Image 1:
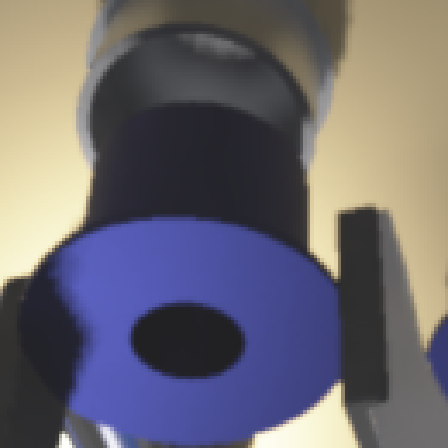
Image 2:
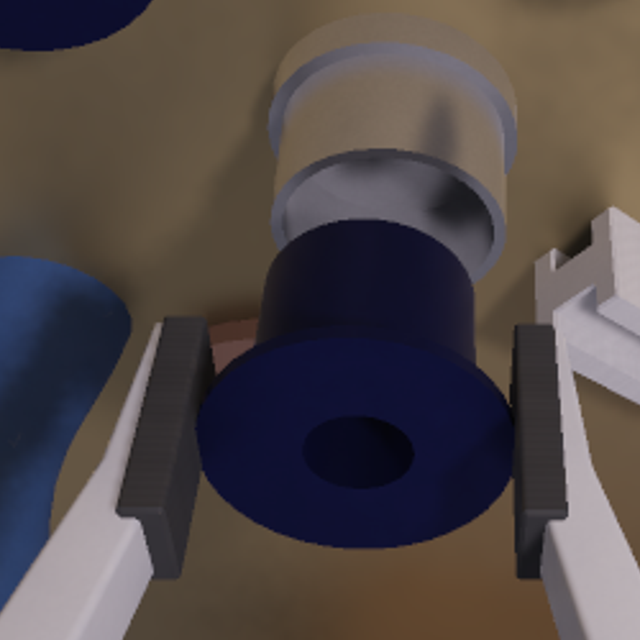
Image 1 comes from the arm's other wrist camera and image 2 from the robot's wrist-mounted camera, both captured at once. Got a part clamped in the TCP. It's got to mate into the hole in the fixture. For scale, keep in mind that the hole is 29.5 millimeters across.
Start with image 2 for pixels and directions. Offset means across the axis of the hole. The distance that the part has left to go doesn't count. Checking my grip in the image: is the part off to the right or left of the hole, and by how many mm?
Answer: Left, 2 mm
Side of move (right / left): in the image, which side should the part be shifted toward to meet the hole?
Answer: Right
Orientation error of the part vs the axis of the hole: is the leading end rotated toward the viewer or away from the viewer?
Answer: Away
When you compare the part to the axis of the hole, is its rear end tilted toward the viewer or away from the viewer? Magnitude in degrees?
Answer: 10 deg toward
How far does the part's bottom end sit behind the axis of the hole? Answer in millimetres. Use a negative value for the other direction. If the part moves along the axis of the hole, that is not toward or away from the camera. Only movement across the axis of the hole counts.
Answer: -1
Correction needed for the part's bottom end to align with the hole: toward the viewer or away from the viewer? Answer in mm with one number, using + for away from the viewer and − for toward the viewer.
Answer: 1
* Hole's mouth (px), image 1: [196, 134]
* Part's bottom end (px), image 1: [201, 188]
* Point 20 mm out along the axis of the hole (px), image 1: [177, 209]
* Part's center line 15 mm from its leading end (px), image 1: [194, 269]
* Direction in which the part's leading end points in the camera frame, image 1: [-0.06, -0.72, 0.70]
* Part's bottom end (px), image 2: [370, 301]
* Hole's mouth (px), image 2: [389, 232]
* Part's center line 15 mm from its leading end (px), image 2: [364, 381]
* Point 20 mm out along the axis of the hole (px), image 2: [383, 347]
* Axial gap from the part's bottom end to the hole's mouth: 13 mm
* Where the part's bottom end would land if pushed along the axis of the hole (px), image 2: [375, 225]
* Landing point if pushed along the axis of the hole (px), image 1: [213, 139]
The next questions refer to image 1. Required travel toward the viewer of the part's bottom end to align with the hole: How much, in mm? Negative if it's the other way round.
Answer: 0
